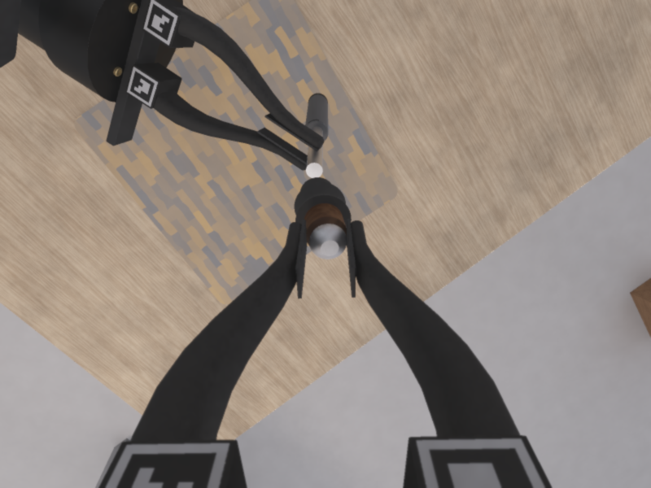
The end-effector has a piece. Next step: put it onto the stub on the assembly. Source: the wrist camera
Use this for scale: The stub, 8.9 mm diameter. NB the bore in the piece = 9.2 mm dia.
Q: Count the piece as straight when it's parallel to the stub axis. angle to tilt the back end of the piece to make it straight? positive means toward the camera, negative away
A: -6°
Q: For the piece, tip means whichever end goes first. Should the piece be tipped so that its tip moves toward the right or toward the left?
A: Its tip should move toward the right.
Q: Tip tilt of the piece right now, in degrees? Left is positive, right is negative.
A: +6°
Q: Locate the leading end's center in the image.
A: (317, 193)
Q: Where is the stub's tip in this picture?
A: (314, 170)
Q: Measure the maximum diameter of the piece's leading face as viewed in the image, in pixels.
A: 35
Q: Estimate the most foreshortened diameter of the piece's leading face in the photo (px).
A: 32
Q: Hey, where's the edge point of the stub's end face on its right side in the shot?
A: (322, 171)
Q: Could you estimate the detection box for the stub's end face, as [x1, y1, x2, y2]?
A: [306, 162, 322, 178]
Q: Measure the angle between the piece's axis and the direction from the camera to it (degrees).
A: 22
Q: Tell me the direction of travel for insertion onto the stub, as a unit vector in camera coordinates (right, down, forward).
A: [0.00, -0.57, 0.82]
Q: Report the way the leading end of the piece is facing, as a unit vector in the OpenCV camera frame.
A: [-0.11, -0.49, 0.87]
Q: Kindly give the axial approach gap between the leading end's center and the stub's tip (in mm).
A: 27.3
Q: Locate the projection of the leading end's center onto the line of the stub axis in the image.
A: (313, 194)
